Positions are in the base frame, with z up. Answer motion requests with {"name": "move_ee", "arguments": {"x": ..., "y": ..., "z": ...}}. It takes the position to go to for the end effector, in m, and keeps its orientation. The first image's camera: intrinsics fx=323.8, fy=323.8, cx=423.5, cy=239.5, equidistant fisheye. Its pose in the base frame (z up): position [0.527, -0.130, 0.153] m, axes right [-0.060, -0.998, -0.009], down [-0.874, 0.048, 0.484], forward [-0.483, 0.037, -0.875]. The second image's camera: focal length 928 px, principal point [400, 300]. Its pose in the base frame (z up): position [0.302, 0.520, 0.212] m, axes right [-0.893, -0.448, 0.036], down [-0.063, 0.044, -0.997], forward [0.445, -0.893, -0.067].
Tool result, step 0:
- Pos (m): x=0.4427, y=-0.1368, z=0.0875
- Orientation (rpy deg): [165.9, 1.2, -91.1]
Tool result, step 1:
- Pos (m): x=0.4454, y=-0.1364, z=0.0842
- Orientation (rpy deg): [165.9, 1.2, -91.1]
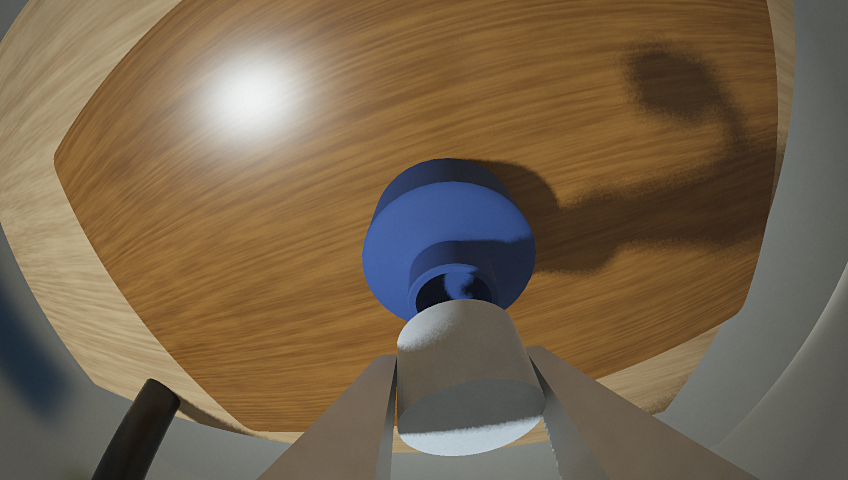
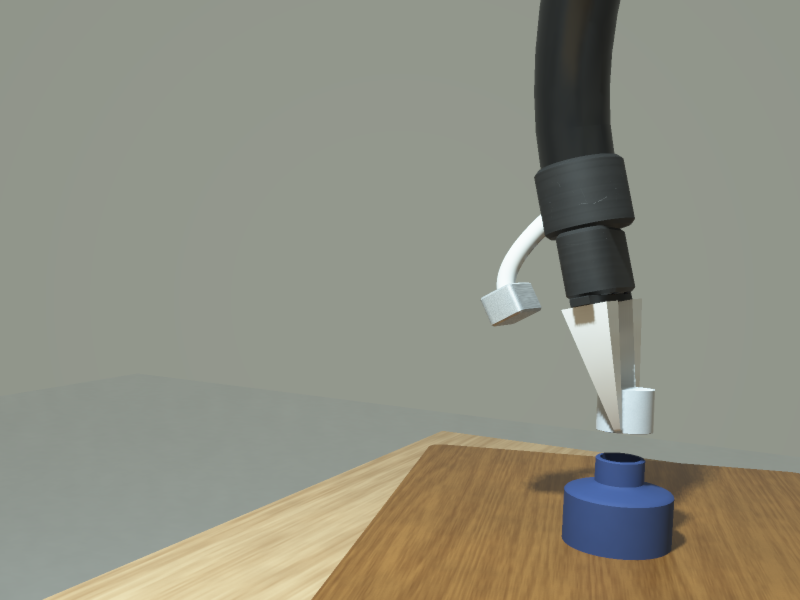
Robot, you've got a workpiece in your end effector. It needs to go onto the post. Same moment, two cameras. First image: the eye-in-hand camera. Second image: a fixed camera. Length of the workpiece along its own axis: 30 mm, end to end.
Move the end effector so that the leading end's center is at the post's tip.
{"name": "move_ee", "arguments": {"x": 0.4473, "y": -0.1363, "z": 0.0644}}
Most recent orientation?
[165.9, 1.2, -91.1]
